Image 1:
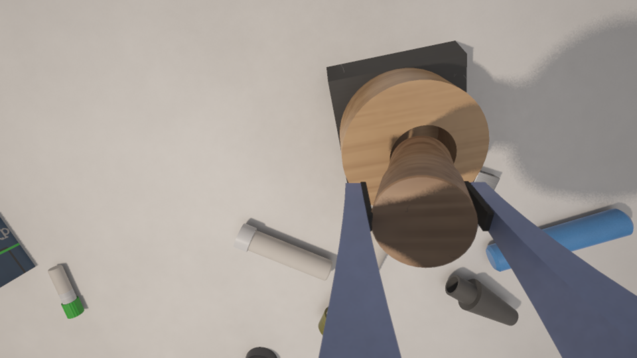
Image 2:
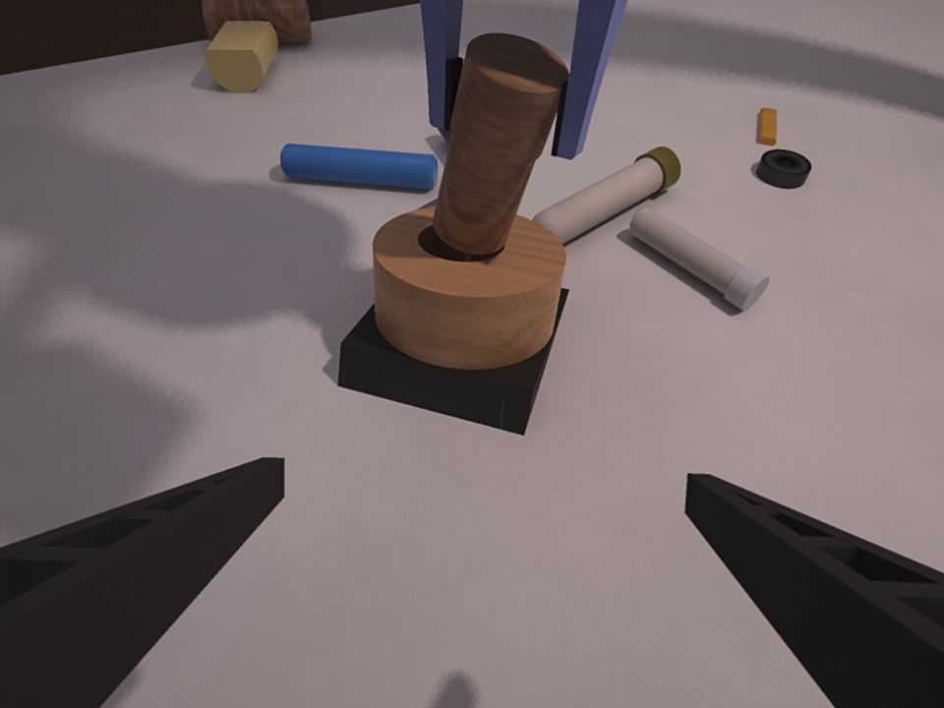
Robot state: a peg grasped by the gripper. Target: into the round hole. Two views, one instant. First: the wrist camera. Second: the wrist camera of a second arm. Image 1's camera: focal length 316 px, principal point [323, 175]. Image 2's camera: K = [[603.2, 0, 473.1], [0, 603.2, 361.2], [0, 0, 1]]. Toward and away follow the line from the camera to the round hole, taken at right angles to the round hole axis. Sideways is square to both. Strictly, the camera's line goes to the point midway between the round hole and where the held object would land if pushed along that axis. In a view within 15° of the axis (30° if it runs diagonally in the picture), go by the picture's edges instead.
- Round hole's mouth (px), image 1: [422, 156]
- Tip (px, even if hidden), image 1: [420, 163]
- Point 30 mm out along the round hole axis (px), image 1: [440, 184]
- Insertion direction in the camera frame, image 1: [0.01, -0.47, 0.88]
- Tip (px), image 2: [469, 230]
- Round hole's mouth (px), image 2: [461, 240]
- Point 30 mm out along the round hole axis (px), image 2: [466, 168]
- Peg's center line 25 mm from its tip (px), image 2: [484, 180]
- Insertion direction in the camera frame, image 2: [-0.07, 0.79, 0.61]
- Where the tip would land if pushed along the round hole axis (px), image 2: [468, 240]
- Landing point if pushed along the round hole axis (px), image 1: [418, 160]
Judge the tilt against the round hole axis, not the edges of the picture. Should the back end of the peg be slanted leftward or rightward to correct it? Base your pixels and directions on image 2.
It should be slanted leftward.
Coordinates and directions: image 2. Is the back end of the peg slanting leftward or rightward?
It slants rightward.
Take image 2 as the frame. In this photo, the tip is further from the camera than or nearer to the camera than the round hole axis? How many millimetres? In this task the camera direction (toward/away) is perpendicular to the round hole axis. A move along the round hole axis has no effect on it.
1.0 mm further
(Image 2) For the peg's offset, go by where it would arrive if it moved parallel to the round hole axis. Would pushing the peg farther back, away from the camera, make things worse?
Yes
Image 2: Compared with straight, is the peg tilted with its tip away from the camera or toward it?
It's tilted with its tip away from the camera.
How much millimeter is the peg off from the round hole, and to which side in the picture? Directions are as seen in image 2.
3.0 mm to the right
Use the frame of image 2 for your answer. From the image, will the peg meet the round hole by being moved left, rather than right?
Yes
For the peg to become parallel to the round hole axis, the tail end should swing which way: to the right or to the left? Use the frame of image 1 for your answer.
Right
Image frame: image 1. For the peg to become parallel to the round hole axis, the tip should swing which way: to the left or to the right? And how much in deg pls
7 degrees left
